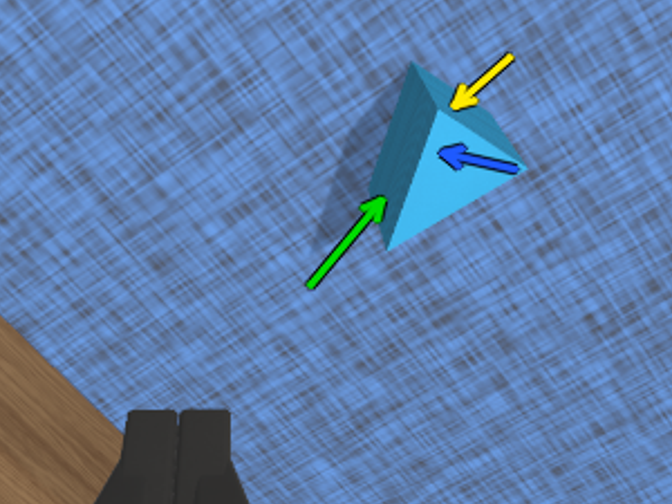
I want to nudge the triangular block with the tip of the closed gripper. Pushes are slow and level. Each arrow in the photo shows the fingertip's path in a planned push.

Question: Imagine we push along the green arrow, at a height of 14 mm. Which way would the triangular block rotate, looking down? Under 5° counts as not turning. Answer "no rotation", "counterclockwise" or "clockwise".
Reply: no rotation
